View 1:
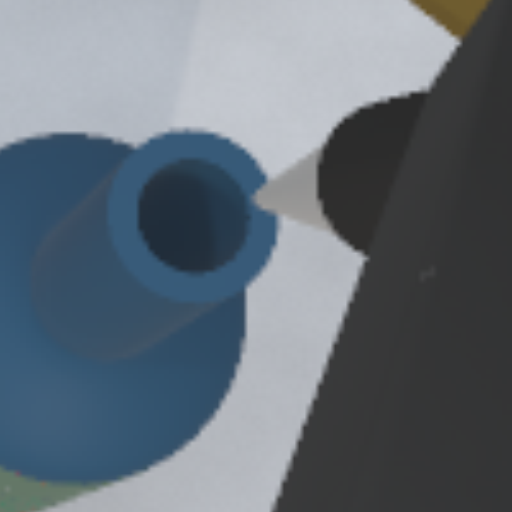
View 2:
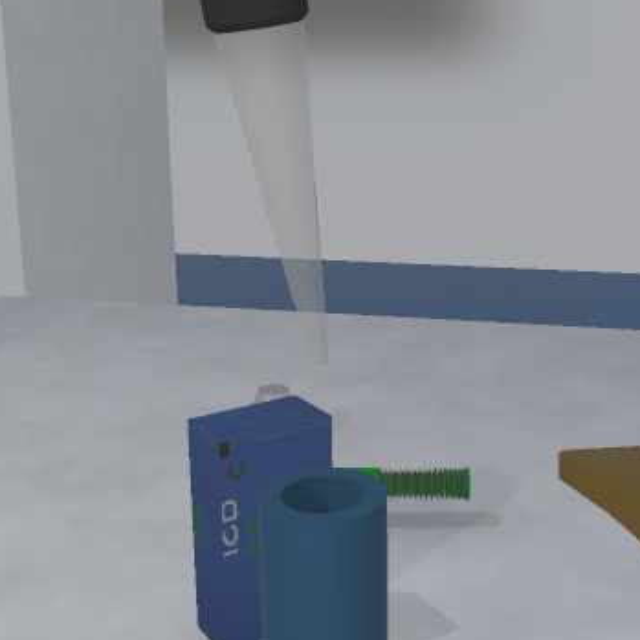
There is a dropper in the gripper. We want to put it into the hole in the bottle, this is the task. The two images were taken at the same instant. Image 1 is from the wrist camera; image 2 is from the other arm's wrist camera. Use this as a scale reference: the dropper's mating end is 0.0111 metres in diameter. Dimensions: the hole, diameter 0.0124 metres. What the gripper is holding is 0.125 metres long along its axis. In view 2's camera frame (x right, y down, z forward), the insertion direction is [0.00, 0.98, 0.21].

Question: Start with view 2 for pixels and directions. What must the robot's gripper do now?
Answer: Tilt the dropper's tail end 8.6° right and 5.1° to the far side, pivoting on its tip. Move the dropper 2.9 mm to the far side. Then push it straight in.

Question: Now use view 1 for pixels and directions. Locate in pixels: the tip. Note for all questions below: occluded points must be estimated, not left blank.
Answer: (265, 198)

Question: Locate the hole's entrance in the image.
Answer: (193, 215)

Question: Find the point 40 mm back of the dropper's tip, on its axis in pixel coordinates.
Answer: (372, 183)

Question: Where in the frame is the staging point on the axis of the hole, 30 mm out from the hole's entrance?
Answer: (270, 156)

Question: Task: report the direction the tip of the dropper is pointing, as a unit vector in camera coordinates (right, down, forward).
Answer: [-0.37, 0.05, 0.93]

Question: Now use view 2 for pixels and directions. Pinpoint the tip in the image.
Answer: (320, 362)

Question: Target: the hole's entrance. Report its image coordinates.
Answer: (322, 493)

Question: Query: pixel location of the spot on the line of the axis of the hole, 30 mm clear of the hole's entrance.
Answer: (319, 294)

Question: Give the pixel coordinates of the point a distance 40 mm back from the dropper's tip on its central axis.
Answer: (267, 73)

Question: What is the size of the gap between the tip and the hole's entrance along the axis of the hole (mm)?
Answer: 20.9 mm

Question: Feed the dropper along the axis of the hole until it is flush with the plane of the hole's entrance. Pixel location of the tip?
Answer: (323, 502)

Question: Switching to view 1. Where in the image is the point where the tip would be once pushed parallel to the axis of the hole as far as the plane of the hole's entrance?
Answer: (212, 236)

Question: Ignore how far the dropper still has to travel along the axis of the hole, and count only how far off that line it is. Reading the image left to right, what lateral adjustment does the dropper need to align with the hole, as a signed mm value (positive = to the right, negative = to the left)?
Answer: -2.1 mm

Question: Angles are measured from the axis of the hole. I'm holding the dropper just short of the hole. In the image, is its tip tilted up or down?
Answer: Up

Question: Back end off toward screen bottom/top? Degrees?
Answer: Toward screen bottom, 9.7°
